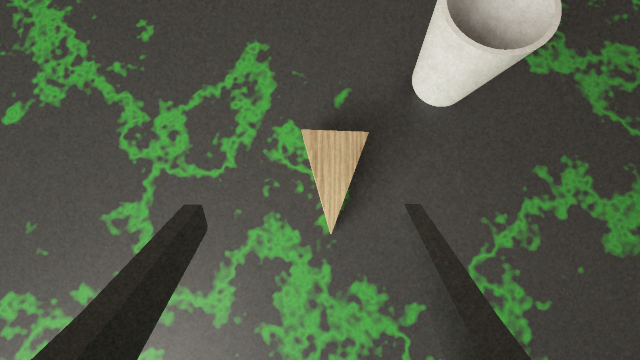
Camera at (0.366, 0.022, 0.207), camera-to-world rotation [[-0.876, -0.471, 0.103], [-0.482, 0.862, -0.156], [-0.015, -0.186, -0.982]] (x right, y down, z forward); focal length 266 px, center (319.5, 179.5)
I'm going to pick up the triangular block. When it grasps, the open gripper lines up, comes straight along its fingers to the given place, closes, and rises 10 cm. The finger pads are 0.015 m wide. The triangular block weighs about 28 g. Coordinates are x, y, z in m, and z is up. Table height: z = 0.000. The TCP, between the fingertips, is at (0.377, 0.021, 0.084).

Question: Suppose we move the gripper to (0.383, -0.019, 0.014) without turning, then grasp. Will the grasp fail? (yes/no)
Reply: no
